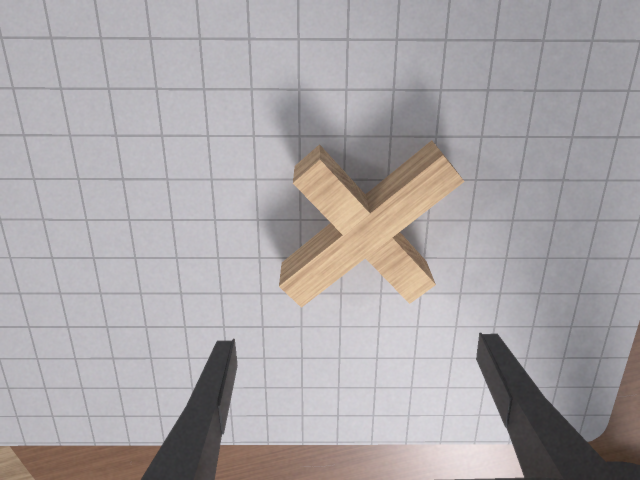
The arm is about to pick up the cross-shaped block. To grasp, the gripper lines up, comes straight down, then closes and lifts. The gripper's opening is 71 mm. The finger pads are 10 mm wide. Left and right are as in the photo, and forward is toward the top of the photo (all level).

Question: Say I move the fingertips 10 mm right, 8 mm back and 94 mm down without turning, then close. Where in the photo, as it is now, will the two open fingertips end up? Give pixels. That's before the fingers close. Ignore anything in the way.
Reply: (286, 239) and (442, 236)

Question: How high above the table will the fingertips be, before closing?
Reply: 32 mm

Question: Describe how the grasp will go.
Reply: The fingers miss it, and close on air.

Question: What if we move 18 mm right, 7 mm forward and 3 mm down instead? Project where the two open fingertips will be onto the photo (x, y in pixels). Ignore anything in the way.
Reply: (296, 326) and (537, 320)

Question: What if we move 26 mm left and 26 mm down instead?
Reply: (170, 304) and (380, 299)

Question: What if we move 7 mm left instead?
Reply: (211, 352) and (452, 346)

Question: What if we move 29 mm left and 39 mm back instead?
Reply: (156, 450) and (374, 445)

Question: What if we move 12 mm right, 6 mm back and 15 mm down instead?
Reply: (280, 337) and (499, 331)

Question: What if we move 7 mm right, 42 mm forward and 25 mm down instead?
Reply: (261, 187) and (496, 181)
